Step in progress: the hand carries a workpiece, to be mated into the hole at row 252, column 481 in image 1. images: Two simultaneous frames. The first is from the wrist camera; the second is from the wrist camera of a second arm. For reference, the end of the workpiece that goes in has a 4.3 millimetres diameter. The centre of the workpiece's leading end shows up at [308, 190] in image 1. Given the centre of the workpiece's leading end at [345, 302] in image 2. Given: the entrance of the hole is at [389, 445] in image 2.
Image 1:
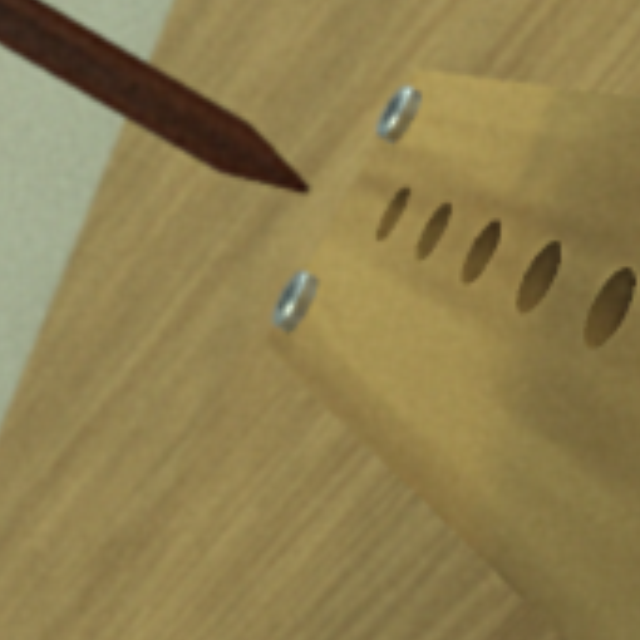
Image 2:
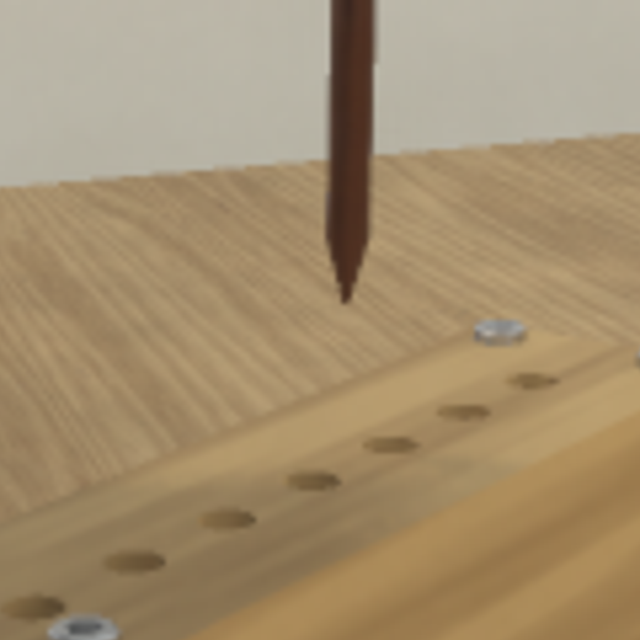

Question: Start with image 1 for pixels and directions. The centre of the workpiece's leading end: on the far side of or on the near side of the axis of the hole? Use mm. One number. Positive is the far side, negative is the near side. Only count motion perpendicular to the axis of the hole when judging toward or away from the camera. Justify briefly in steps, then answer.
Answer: Image 1: tip at [308, 190], hole at [481, 252]
Image 2: tip at [345, 302], hole at [389, 445]
Let g be the gap along the axis, d the offset away from image 1's camera, and s the offset downward in image 1
s ≈ 2.6 mm
In image 1 it looks 13.5 mm out along the axis: 0.95 g + 0.32 d = 13.5
In image 2 it looks -4.5 mm across the axis (right is positive): 0.57 d - 0.82 s = -4.5
Solving: g = 15.6 mm, d = -4.2 mm
Answer: -4.2
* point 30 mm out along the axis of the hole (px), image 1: [158, 62]
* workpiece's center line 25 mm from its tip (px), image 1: [19, 21]
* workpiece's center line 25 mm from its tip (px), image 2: [352, 52]
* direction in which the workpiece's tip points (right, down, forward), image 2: [0.04, 0.95, 0.30]
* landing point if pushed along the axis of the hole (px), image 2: [344, 450]
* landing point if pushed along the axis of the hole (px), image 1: [480, 291]
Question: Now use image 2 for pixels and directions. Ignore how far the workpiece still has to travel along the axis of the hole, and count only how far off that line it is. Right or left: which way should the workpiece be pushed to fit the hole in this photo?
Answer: It should be pushed to the right.
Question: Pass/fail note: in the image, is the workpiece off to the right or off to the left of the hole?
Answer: Off to the left
